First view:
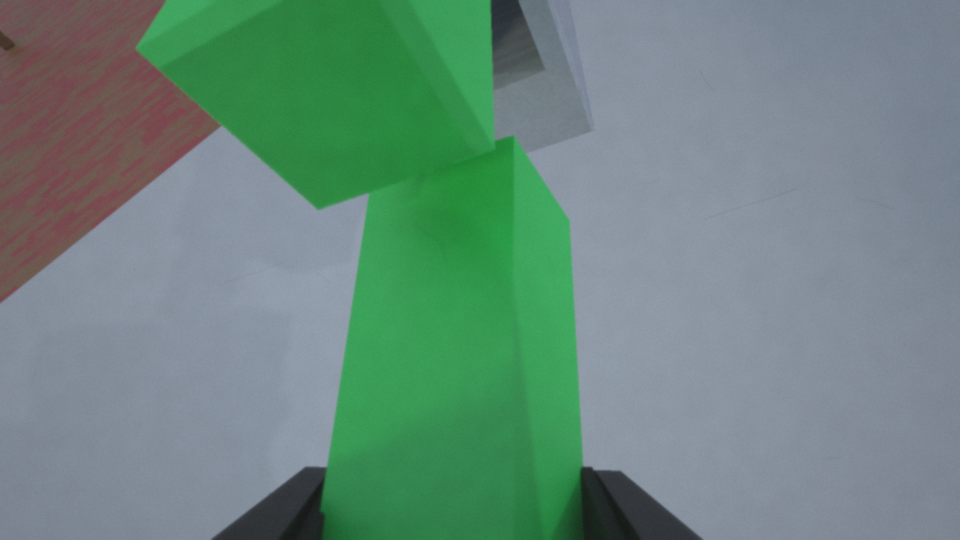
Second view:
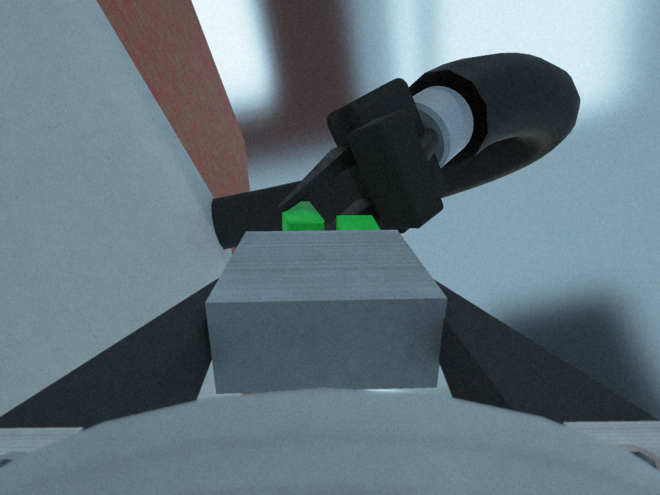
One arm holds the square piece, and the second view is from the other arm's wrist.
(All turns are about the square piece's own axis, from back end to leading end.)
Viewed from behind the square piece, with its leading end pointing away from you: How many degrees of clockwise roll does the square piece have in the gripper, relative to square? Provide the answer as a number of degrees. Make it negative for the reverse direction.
-28.9
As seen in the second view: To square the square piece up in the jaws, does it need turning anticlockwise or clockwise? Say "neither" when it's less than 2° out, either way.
anticlockwise
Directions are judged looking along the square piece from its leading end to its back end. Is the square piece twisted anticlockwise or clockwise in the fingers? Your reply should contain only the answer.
clockwise
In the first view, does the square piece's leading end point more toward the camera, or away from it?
away
